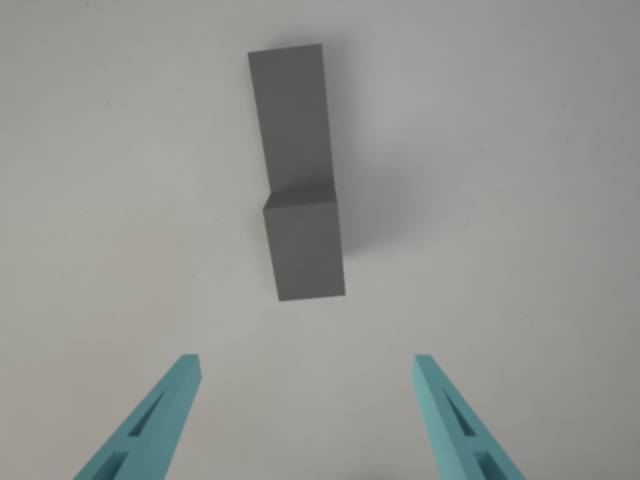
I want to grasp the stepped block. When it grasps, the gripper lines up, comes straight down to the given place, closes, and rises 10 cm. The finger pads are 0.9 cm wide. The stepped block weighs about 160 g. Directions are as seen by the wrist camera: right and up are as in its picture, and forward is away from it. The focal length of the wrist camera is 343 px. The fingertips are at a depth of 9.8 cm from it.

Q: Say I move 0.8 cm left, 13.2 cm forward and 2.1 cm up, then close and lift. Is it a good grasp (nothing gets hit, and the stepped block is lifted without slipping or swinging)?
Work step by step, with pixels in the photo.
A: Open fingertips: (256, 262) and (347, 263)
Their height above the table: 2.3 cm
Way in: clear.
The fingers overlap it by 2.8 cm from their tips.
Width at the pads: 4.1 cm
Once gripped, the pads press on it head-on.
Weight: about 160 g
Center of mass: (303, 203), 4.1 cm horizontally from the middle of where it's gripped
The pads can hold that.
Answer: Yes.

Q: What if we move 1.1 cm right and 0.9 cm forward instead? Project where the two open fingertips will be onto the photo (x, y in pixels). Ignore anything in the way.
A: (246, 355) and (440, 355)

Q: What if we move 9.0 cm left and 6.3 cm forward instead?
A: (56, 316) and (186, 317)
